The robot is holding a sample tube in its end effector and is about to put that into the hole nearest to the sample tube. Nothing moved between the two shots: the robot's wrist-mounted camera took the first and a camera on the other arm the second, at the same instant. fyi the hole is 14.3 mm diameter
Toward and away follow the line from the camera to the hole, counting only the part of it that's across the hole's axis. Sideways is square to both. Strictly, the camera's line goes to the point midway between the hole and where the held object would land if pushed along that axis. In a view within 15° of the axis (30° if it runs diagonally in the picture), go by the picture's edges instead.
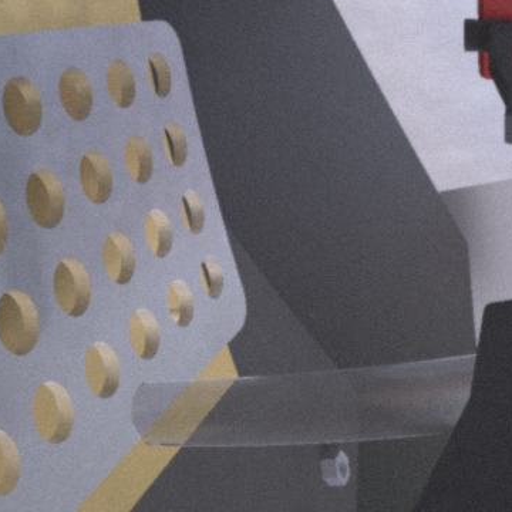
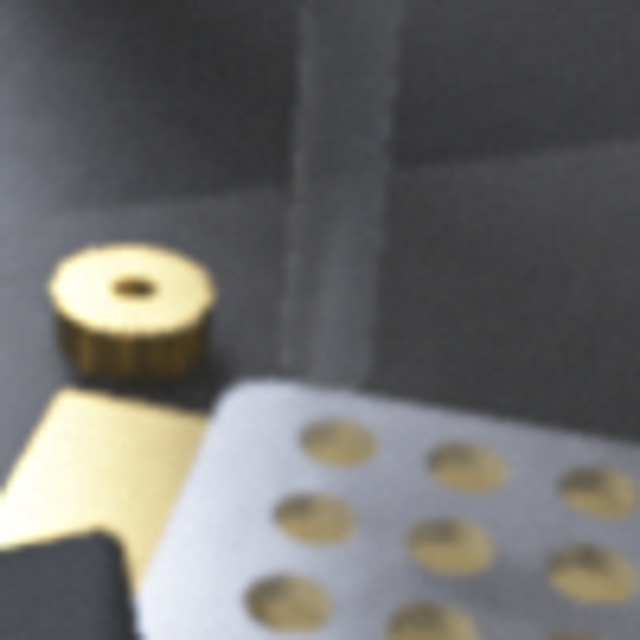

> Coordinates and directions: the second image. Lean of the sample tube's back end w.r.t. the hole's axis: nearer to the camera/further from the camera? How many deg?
0°
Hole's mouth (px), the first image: (53, 412)
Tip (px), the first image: (148, 413)
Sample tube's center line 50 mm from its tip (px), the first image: (369, 403)
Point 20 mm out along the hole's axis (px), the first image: (119, 414)
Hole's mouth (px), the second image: (314, 518)
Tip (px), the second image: (325, 372)
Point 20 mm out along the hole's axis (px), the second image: (321, 415)
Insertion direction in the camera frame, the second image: [-0.02, 0.93, 0.38]
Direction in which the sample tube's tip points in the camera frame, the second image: [-0.02, 0.93, 0.38]
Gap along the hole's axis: 28 mm
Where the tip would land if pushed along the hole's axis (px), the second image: (314, 518)
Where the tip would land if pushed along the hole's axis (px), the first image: (53, 412)
